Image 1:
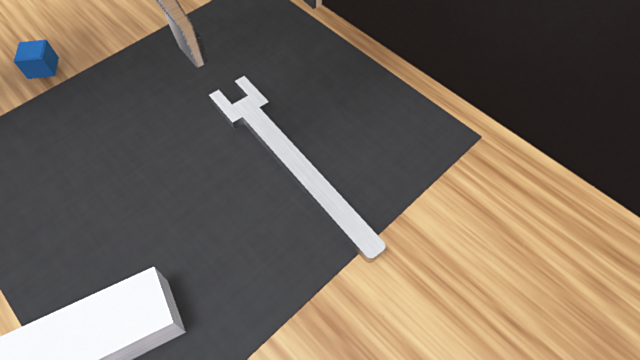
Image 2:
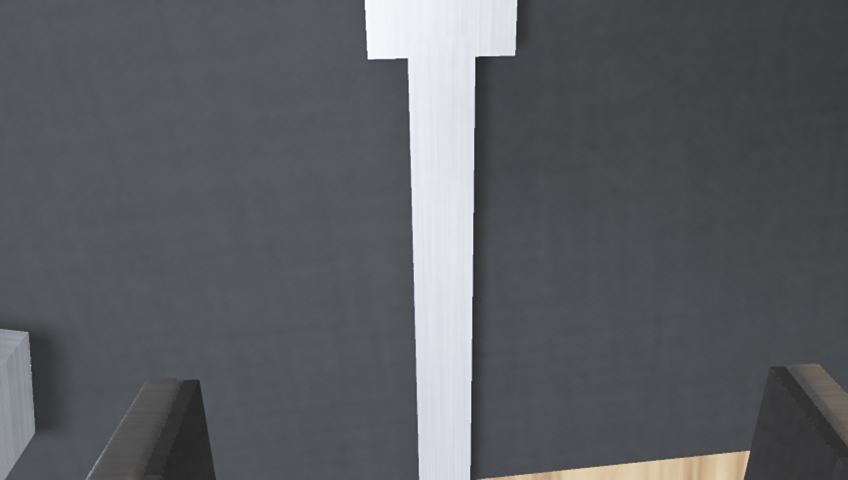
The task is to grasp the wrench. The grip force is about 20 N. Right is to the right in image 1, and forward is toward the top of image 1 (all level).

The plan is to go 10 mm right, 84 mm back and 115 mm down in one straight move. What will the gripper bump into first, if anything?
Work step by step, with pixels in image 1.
Path of the gripper's tip: (253, 25) to (277, 234)
Height above the table: 115 mm to 0 mm
After 131 mm, a finger hits the wrench at (327, 200).
Answer: The wrench
